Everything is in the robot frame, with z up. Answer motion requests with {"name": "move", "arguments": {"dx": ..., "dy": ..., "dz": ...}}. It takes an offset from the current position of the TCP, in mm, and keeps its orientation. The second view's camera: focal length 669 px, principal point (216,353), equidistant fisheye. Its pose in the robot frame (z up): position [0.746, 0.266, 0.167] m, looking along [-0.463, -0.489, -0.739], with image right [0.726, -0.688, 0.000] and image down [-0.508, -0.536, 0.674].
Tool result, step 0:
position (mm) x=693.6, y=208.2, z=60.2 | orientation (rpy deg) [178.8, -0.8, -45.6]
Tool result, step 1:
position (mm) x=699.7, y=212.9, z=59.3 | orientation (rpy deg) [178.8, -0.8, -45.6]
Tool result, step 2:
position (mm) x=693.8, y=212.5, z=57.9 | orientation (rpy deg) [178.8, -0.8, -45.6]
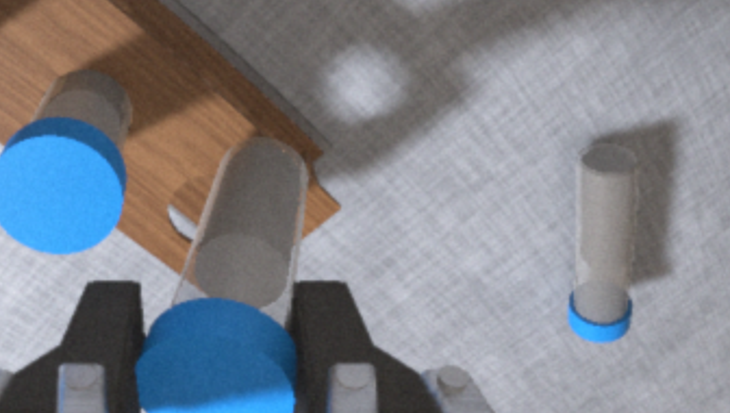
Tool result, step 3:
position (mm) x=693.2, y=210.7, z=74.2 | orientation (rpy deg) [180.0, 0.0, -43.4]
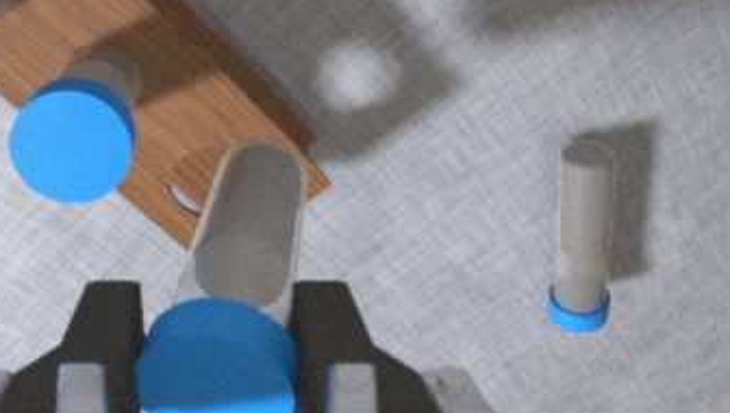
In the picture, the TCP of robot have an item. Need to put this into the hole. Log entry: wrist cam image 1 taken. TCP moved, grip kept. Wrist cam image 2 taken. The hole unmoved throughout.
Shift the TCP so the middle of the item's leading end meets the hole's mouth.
{"name": "move", "arguments": {"dx": -19.1, "dy": -0.4, "dz": -21.0}}
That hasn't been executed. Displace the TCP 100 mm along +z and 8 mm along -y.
{"name": "move", "arguments": {"dx": 0.0, "dy": -8.0, "dz": 100.0}}
